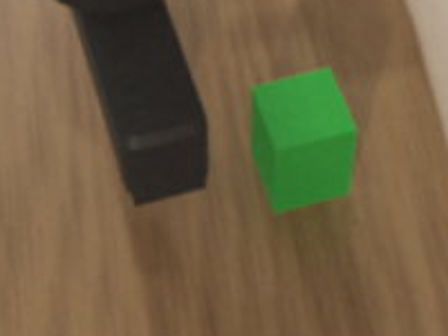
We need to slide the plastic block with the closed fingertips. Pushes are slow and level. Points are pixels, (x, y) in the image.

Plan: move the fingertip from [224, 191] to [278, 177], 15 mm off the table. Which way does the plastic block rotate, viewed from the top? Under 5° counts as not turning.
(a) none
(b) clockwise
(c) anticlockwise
c
